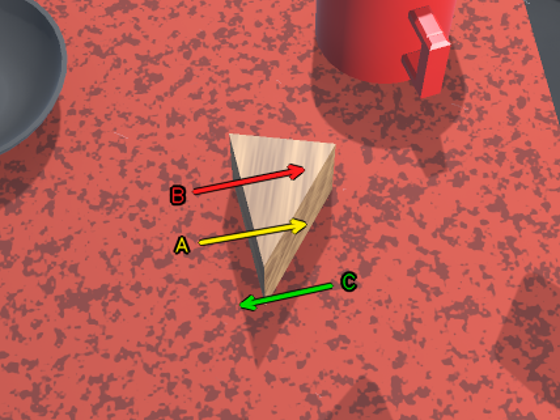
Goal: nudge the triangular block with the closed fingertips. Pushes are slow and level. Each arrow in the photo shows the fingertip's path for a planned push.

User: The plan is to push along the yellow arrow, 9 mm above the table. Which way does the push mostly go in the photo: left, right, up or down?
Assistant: right

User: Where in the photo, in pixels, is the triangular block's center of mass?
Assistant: [276, 202]

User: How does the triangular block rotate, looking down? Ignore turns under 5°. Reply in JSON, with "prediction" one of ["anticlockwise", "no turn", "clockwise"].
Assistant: {"prediction": "anticlockwise"}
